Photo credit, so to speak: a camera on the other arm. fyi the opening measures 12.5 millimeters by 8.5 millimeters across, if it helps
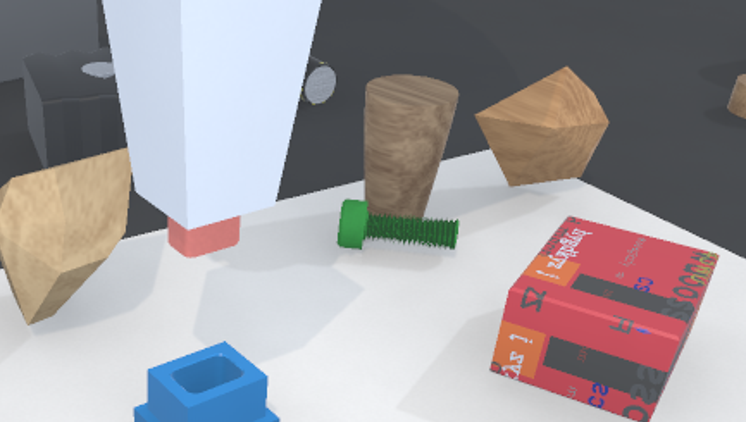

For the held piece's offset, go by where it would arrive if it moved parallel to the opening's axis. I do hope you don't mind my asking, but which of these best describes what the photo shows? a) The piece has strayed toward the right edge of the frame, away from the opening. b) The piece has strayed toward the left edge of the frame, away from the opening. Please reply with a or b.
b

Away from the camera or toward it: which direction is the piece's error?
Away from the camera.

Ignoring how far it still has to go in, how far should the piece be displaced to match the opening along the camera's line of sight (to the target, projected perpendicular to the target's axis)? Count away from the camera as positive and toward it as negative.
-4 mm
